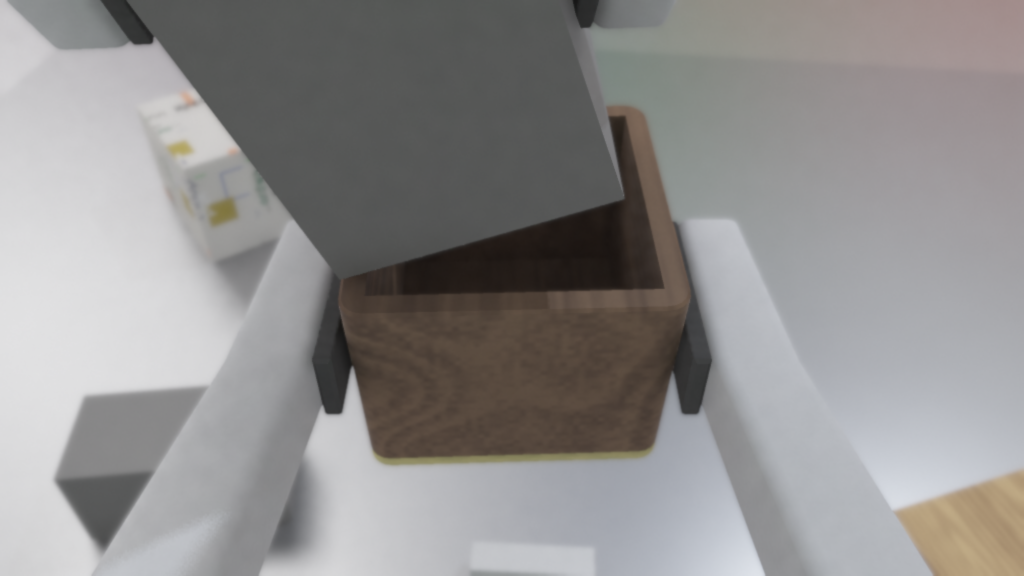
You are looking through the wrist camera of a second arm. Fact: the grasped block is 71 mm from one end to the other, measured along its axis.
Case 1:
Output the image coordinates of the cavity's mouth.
(510, 195)
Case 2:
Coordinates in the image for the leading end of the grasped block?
(475, 148)
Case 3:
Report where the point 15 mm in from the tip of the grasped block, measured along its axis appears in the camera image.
(430, 56)
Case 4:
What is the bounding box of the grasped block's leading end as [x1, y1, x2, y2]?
[341, 33, 625, 281]
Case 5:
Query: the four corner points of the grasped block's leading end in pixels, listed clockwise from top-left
(365, 109), (591, 33), (625, 200), (341, 281)
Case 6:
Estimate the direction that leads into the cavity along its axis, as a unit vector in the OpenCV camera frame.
[0.00, 0.69, 0.73]
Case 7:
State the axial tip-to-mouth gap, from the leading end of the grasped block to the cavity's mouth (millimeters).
7.0
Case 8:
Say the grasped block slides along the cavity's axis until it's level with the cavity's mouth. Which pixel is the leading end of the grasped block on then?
(477, 188)
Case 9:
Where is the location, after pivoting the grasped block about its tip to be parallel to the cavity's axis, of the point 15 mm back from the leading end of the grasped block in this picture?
(472, 48)
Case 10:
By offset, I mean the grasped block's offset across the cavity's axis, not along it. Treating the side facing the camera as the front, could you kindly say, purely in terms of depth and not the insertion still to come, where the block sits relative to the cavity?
Behind it
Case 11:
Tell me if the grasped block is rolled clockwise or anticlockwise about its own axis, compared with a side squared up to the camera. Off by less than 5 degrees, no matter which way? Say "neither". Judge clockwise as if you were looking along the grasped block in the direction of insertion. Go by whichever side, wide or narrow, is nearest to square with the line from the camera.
Clockwise
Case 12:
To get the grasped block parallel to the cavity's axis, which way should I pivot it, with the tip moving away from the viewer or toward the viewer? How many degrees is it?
1.3 degrees toward
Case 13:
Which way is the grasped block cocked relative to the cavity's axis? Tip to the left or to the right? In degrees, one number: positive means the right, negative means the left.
19.7
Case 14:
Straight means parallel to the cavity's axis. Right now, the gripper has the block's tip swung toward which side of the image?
Right
